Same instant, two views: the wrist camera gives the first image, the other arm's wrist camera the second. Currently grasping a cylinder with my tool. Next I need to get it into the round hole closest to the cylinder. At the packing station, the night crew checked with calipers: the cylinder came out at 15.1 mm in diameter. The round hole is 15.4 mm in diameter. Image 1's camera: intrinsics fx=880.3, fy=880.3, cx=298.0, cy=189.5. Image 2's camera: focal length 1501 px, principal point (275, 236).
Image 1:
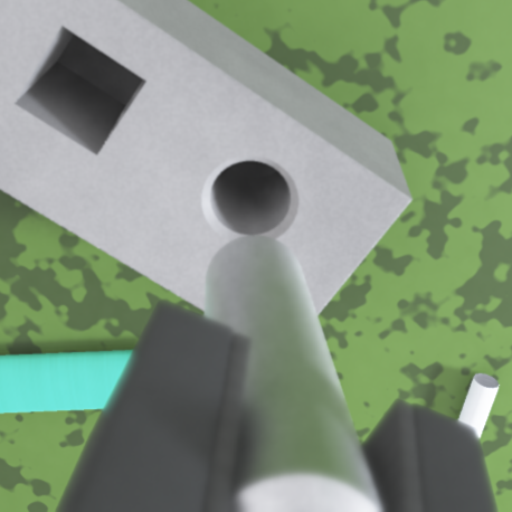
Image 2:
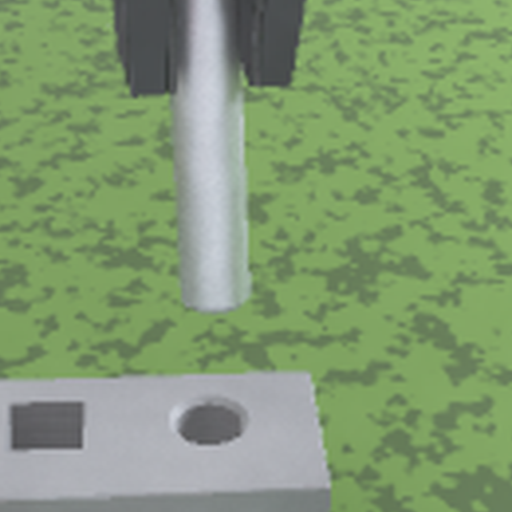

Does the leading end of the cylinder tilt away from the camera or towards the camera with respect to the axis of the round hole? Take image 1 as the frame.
Away

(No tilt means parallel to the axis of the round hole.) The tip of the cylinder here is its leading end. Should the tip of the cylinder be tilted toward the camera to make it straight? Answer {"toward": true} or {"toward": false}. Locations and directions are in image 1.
{"toward": true}

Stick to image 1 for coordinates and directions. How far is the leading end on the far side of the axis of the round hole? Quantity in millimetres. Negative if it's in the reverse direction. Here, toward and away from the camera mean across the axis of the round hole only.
0

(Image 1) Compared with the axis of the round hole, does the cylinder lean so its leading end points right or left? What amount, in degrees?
3° left

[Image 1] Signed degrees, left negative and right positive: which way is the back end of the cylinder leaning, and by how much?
+3°
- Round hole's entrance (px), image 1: (250, 201)
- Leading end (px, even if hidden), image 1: (253, 278)
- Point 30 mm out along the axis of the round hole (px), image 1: (243, 274)
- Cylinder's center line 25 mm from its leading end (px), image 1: (262, 337)
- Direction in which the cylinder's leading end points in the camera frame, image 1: [-0.09, -0.20, 0.97]
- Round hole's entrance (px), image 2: (208, 419)
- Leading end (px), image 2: (215, 303)
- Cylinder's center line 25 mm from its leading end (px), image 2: (210, 194)
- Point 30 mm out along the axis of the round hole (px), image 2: (209, 309)
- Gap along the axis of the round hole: 31 mm
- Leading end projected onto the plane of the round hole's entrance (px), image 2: (215, 417)
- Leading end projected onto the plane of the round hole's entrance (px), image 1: (258, 202)
